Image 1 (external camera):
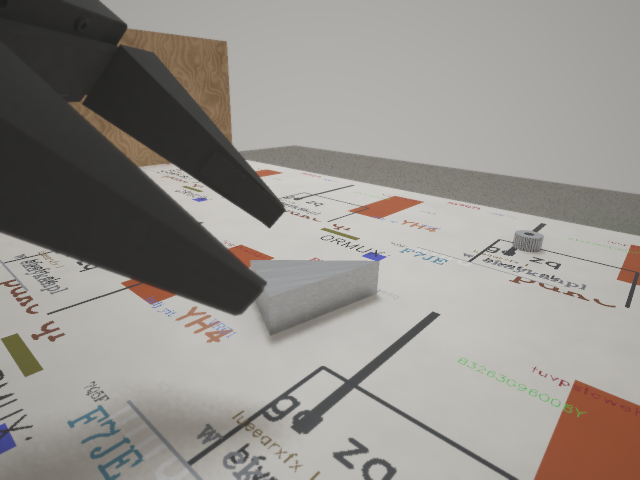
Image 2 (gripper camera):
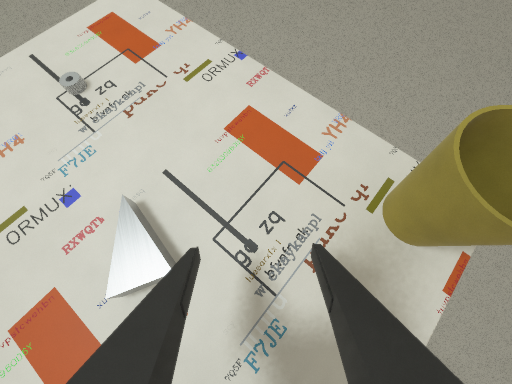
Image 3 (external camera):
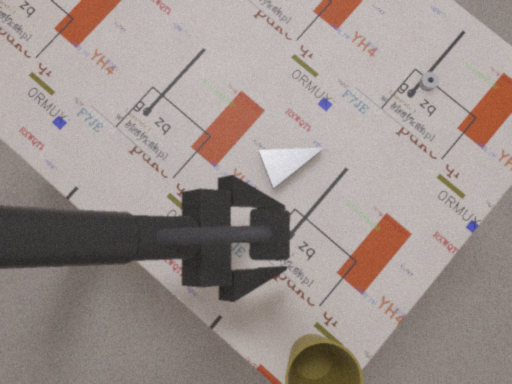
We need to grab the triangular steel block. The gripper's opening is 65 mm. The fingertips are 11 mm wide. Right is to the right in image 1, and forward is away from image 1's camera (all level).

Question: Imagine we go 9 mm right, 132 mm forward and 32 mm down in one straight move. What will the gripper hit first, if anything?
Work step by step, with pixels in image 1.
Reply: Path of the gripper's tip: (268, 249) to (306, 220)
Height above the table: 78 mm to 46 mm
Nothing is in the way.
Answer: Nothing
